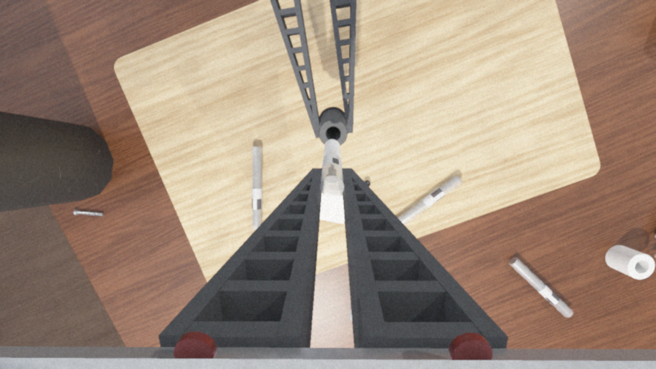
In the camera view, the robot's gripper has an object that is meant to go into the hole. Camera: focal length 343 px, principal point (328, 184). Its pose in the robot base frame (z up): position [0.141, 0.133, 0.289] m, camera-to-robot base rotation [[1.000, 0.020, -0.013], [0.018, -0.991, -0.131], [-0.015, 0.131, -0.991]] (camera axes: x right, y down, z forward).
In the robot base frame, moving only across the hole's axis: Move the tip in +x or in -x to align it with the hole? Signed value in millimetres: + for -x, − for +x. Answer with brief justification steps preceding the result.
Move right ≈ 0.8 mm, along [1.00, 0.02, -0.01]
Move down in the image ≈ -2.2 mm, along [0.01, -0.96, -0.26]
x: 0.8 × 1.0 + -2.2 × 0.01 = 0.8 mm
Final answer: -0.8
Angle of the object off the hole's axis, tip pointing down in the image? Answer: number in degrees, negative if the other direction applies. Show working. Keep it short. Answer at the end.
Tip at (332, 146)
50 mm back along its center line: (332, 168)
If it were straight, that would be at (332, 177)
The difference has a component of 8.7 px up in the image
At about 2.06 px/mm, that's 8.7 / 2.06 = 4.2 mm
Its rear end leans asin(4.2 / 50) = 5° that way, so its tip points down in the image
Final answer: 5
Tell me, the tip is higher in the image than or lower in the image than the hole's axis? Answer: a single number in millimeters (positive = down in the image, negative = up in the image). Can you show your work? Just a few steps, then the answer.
Tip at (332, 146), hole at (333, 133)
Gap along the axis ≈ 21.4 mm
Pushed straight in, it lands at (331, 137)
Its miss has a component of 3.3 px down in the image
Scale that way ≈ 1.51 px/mm
Offset = 3.3 / 1.51 = 2.2 mm
Final answer: 2.2
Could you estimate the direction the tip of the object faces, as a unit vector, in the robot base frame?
[-0.01, 0.18, -0.98]
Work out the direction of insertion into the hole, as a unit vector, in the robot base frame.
[-0.01, 0.26, -0.97]
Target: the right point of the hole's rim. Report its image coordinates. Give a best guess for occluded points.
(340, 133)
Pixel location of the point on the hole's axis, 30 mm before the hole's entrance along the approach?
(333, 147)
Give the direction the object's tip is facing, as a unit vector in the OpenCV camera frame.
[0.01, -0.31, 0.95]
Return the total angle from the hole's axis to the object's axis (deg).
5
